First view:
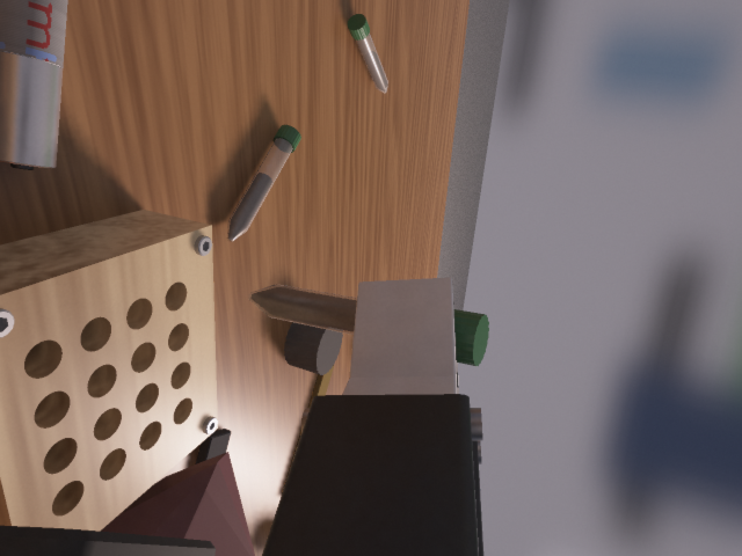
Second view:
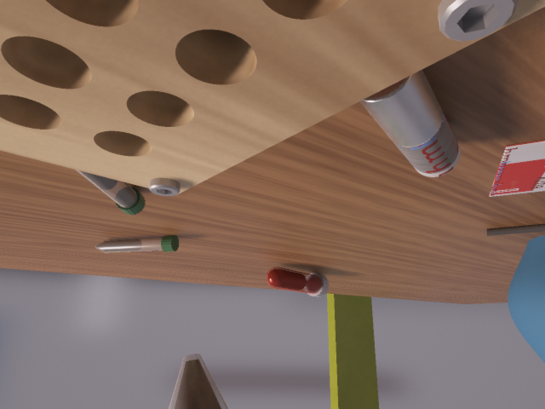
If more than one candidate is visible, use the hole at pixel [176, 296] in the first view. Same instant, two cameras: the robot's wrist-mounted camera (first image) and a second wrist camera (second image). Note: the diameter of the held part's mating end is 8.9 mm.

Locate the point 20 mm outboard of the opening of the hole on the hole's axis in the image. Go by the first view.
(228, 312)
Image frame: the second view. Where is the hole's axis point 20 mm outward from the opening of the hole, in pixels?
(105, 259)
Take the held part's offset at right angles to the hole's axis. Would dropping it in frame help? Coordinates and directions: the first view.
Yes
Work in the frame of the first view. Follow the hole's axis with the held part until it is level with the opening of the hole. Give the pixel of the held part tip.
(153, 269)
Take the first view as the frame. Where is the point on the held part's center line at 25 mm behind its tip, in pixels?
(328, 311)
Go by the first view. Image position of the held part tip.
(251, 296)
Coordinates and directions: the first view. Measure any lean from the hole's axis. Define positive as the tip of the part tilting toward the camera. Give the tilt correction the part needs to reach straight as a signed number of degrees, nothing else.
9
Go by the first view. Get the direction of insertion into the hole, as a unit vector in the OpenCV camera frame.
[-0.92, -0.22, 0.33]
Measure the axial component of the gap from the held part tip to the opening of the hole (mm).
33.8 mm
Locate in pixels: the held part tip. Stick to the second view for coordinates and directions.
(191, 354)
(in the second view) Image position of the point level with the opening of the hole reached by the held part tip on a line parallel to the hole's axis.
(207, 150)
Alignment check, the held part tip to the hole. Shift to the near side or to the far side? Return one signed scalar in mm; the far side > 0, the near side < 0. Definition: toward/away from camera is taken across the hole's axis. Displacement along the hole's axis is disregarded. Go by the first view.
13.0
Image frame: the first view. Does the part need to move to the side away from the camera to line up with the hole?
Yes
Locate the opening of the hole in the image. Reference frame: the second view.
(123, 144)
